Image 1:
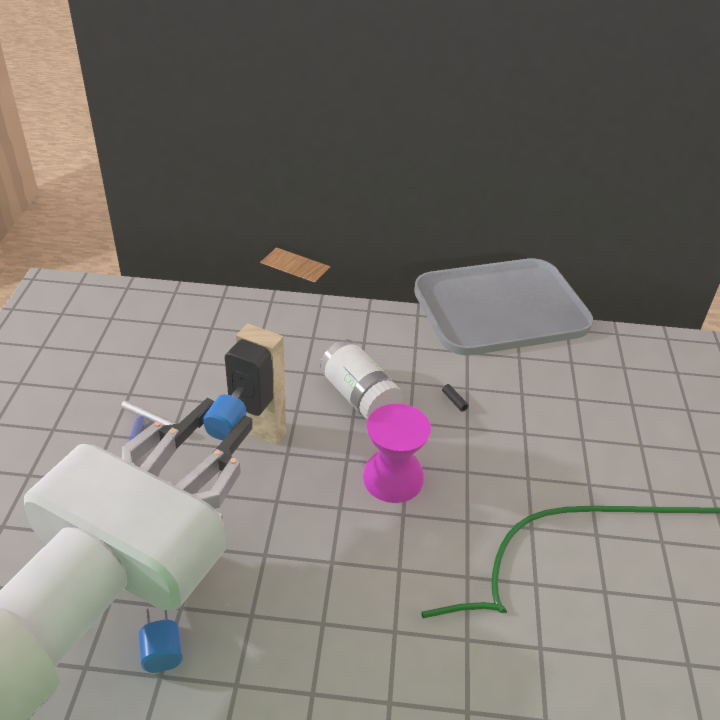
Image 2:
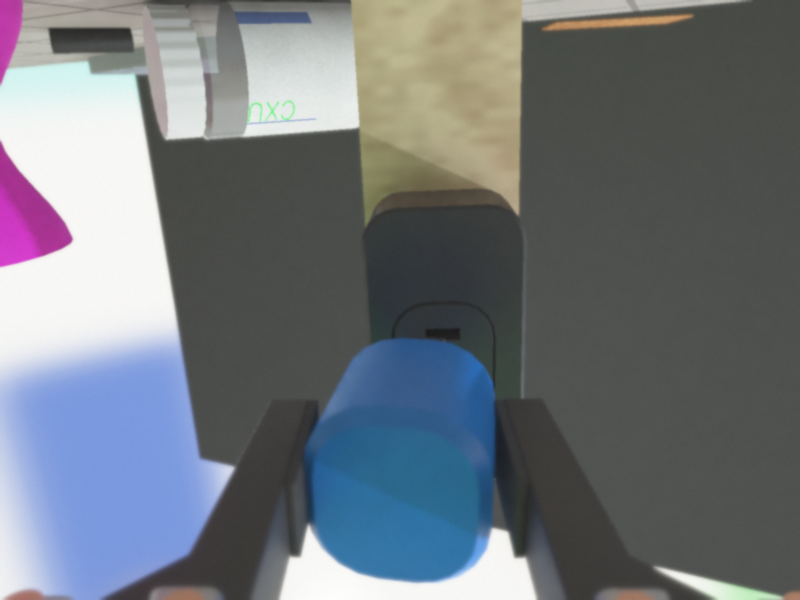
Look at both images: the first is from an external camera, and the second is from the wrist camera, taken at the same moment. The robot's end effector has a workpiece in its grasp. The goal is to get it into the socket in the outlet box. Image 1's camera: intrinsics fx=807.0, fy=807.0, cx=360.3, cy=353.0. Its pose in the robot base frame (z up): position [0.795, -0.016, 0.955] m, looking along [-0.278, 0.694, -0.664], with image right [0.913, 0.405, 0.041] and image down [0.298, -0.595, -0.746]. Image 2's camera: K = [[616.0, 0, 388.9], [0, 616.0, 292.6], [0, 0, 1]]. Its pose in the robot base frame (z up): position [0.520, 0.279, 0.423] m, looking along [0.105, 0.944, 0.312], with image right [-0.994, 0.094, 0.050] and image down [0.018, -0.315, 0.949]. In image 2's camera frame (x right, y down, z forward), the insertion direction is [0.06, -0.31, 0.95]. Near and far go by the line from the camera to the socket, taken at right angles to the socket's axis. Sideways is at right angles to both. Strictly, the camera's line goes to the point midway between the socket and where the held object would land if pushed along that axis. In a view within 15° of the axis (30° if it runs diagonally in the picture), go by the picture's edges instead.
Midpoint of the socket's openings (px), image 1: (243, 384)
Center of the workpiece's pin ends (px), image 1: (241, 392)
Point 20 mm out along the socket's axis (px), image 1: (230, 399)
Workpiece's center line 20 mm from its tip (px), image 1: (231, 408)
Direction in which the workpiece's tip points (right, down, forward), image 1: [0.34, -0.62, 0.71]
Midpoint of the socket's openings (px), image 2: (443, 361)
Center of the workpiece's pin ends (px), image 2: (428, 369)
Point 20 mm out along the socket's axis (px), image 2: (446, 407)
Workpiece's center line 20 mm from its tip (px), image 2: (416, 418)
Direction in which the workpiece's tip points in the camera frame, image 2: [0.17, -0.31, 0.94]
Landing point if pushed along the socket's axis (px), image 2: (428, 354)
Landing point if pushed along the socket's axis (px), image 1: (246, 387)
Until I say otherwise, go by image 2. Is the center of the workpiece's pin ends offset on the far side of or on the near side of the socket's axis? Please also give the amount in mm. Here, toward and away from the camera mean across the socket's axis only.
1.7 mm to the near side
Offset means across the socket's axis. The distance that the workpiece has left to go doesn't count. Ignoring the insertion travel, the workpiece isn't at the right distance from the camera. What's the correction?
Move it farther from the camera.
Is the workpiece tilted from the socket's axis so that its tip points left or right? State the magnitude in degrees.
6.1° right
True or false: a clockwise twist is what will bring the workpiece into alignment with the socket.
False
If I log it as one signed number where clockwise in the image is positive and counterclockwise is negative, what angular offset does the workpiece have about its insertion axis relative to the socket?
2.0°
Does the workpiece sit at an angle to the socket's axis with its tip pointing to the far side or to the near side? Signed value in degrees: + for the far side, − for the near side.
+0.6
